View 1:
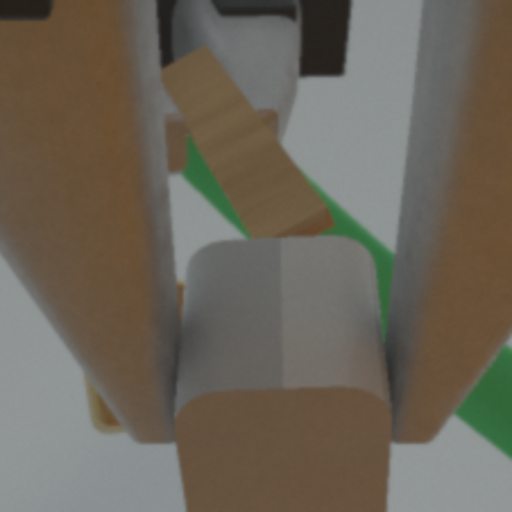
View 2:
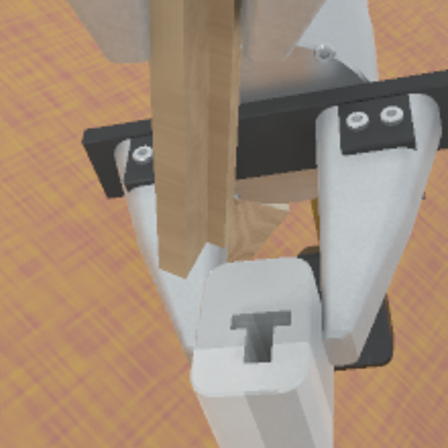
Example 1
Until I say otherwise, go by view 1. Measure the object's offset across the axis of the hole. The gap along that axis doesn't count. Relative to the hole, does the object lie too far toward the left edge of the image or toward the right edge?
It lies too far toward the right edge.
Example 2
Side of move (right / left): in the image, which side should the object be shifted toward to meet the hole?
Left
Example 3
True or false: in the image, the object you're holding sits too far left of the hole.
False
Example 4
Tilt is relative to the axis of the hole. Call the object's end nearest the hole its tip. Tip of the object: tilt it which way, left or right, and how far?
16.0° to the left
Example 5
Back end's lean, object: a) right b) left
b
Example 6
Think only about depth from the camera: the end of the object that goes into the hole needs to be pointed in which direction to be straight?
Away from the camera
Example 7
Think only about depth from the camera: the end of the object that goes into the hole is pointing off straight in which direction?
Toward the camera
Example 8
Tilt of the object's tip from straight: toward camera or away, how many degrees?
Toward, 7.7°
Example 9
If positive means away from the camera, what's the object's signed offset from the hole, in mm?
+4.1 mm
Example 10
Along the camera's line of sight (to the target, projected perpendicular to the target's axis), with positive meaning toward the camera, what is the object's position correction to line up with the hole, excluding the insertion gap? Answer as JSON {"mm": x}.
{"mm": 4.1}
